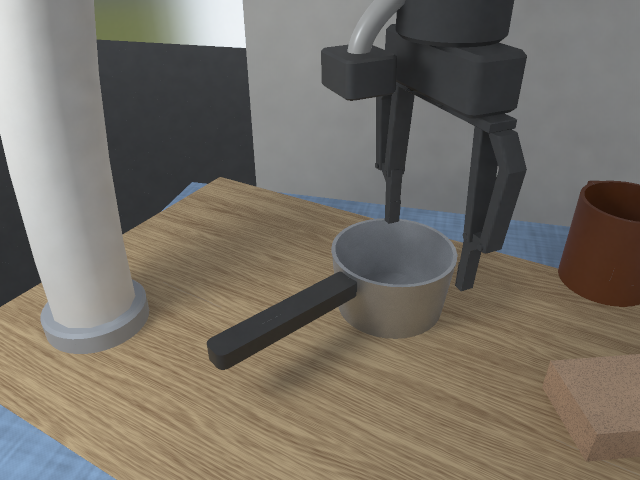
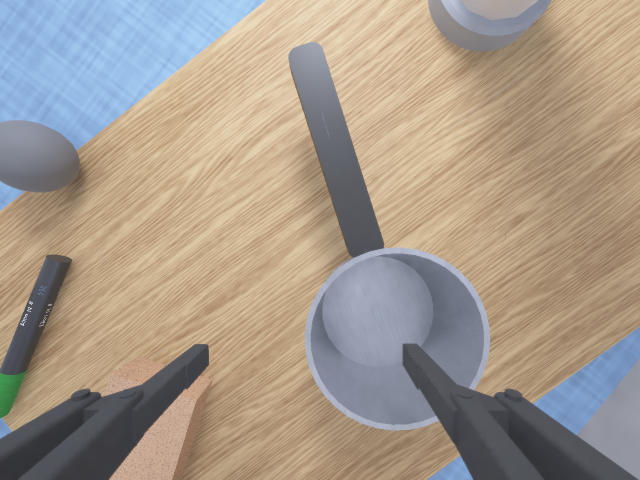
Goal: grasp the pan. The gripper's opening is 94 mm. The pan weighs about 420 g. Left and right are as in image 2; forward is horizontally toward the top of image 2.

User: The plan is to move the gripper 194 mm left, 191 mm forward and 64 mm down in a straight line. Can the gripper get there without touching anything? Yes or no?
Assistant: Yes
